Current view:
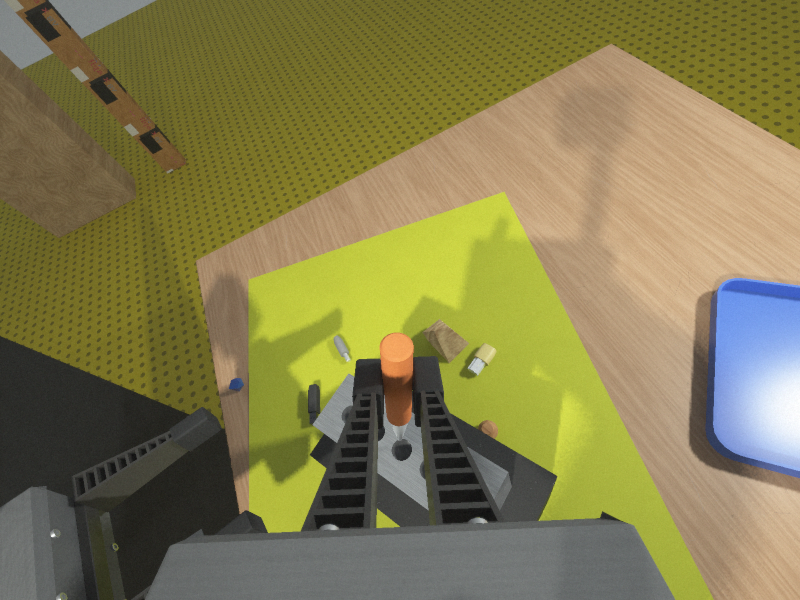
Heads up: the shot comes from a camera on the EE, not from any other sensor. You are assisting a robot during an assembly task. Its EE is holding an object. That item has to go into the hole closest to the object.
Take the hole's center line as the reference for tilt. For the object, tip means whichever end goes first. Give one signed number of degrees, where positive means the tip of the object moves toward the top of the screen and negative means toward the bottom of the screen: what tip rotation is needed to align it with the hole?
5
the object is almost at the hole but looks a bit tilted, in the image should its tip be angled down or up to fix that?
its tip should be angled up.
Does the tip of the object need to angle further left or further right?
Further right
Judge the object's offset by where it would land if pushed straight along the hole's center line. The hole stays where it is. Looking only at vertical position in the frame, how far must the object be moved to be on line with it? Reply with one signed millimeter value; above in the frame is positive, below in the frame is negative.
-4.6 mm
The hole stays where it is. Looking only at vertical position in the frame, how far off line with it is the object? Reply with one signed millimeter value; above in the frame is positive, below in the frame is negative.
+4.6 mm
